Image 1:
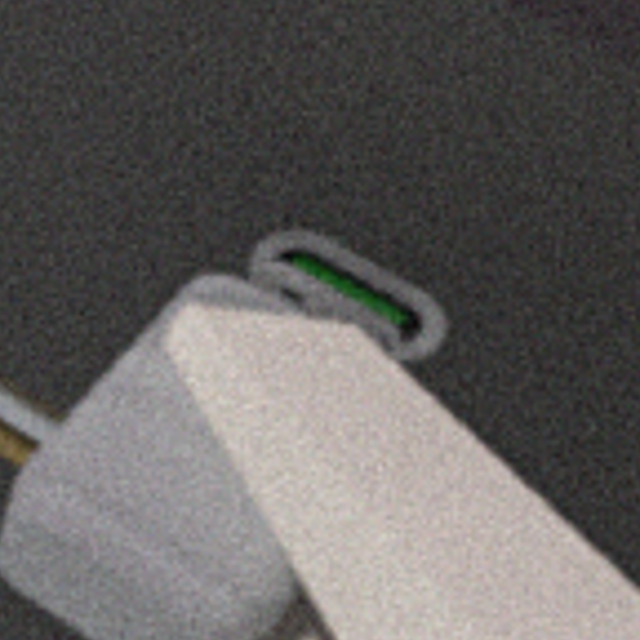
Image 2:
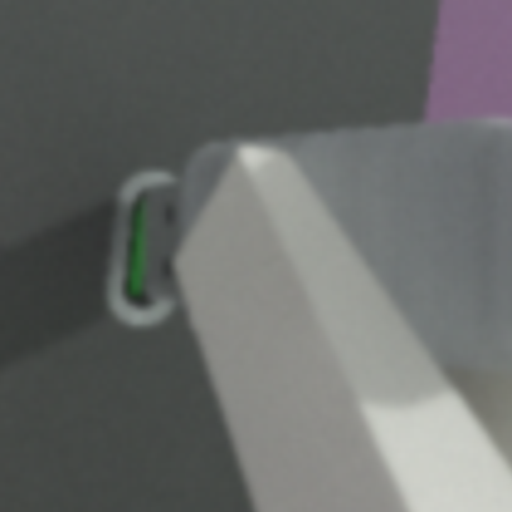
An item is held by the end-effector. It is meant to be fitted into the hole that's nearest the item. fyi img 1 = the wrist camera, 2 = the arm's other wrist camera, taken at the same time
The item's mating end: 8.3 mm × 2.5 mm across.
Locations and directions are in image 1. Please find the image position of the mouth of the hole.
(345, 295)

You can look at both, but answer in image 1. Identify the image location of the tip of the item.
(326, 305)

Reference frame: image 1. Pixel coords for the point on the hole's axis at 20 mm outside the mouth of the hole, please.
(274, 464)

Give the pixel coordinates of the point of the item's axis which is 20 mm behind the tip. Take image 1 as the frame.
(215, 450)

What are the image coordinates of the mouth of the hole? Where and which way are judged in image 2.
(147, 248)

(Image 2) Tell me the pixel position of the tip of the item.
(159, 241)

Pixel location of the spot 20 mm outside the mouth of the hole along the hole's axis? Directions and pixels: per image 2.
(329, 287)

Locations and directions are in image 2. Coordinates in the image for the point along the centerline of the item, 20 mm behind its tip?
(353, 243)

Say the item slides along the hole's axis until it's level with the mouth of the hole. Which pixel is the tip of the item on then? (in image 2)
(145, 238)

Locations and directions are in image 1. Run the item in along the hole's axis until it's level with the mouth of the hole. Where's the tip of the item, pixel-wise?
(332, 292)

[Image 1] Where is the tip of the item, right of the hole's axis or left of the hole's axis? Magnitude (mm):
Left, 1 mm

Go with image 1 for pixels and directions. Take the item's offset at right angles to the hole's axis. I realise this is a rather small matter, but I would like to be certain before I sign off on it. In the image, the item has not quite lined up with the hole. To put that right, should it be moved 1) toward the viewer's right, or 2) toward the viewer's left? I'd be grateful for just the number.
1

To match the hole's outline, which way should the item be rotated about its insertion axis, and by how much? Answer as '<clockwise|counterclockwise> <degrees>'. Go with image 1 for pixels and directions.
clockwise 4

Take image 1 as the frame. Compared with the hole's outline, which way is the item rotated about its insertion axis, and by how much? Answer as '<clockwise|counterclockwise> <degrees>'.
counterclockwise 4

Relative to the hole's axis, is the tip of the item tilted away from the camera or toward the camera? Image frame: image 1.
Away

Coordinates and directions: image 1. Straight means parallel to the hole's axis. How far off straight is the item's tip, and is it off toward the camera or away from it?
2°, away from the camera

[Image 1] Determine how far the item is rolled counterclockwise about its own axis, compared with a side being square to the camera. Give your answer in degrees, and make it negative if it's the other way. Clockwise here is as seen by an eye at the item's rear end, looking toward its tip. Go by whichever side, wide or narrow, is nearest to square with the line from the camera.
-1

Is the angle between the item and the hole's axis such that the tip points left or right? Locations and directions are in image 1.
Right

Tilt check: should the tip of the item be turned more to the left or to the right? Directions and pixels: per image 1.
left

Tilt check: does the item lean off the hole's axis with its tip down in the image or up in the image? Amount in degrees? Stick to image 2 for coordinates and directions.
Down, 6°

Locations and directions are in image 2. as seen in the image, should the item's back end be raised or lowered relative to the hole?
it should be lowered.

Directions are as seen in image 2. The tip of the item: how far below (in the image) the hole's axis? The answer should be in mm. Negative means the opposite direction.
-1
